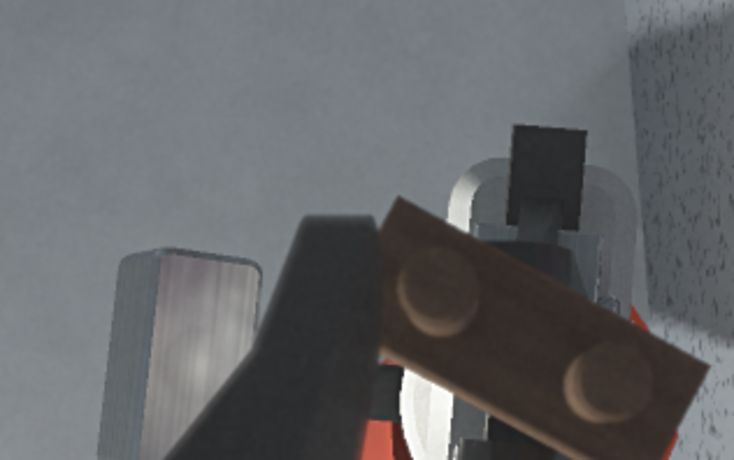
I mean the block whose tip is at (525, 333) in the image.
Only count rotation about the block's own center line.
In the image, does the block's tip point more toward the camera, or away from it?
Toward

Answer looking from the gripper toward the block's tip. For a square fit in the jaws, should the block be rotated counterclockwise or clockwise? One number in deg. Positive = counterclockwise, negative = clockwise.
-23
